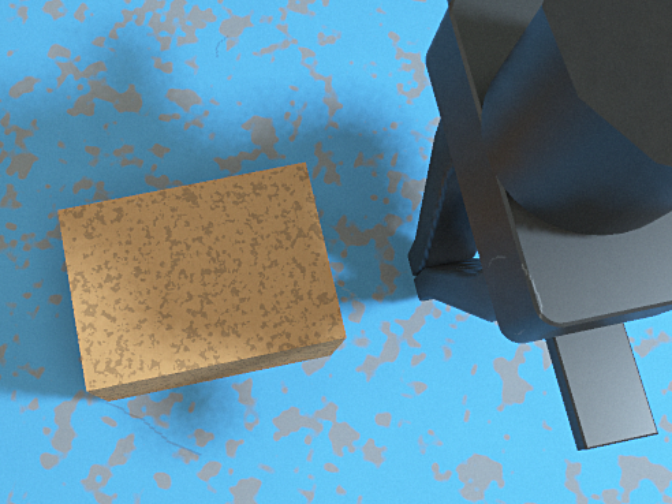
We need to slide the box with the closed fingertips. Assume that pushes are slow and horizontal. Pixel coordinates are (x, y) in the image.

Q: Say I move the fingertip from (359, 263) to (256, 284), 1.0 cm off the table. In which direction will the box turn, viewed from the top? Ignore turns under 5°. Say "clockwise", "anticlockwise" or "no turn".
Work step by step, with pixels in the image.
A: In the image, it goes mostly left.
The center of mass is at (202, 287). Projected to the push's height, it's at (204, 294).
The push's line passes through the center of mass.
Pushing left, through the center of mass, slides it with almost no turn.
Answer: no turn
